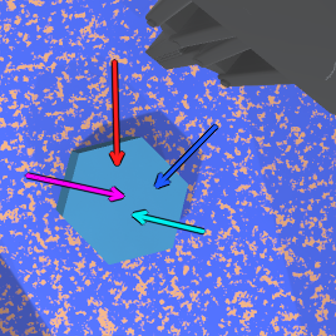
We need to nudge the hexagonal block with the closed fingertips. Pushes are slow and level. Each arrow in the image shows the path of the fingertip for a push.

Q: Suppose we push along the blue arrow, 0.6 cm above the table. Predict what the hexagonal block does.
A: It slides, and turns clockwise by about 5° (seen from above).
